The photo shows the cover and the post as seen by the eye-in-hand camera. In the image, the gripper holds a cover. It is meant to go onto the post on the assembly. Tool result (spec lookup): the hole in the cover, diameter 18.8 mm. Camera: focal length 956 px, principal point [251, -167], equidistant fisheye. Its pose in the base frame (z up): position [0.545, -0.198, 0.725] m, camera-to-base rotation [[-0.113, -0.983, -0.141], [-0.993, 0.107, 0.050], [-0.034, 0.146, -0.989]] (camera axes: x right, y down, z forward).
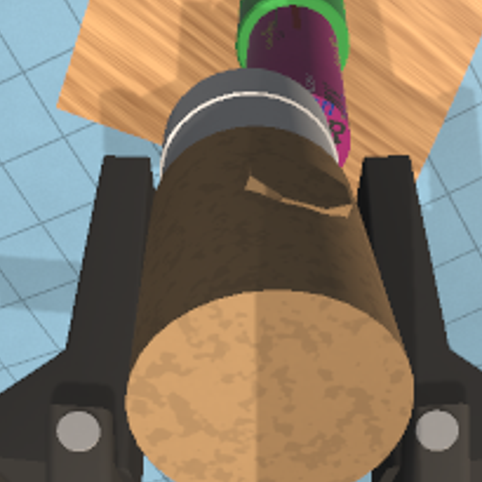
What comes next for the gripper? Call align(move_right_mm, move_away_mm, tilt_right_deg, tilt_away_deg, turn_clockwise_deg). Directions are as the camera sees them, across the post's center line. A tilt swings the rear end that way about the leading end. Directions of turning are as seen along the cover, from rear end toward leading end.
align(7.5, -0.1, -4, 5, 0)

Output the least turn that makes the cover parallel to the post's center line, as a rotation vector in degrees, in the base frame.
[-5, -4, 0]

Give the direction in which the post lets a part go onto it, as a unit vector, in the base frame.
[0.00, 0.00, -1.00]

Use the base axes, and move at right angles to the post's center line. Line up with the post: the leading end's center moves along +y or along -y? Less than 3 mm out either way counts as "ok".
-y

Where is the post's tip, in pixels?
[294, 142]

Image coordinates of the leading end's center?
[247, 145]

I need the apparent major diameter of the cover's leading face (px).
167 px

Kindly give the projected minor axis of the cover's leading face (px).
151 px

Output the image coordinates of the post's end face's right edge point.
[350, 143]

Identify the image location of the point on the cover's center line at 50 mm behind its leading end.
[262, 312]

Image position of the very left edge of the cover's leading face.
[163, 143]

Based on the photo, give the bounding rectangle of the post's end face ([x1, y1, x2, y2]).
[237, 91, 350, 190]

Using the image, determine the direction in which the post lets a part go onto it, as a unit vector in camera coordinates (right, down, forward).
[0.03, -0.15, 0.99]

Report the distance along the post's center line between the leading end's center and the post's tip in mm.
1.6 mm

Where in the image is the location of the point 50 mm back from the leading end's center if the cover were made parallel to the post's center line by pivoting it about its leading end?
[229, 340]

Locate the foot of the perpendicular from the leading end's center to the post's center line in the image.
[294, 146]

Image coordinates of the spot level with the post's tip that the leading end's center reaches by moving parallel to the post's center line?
[247, 141]
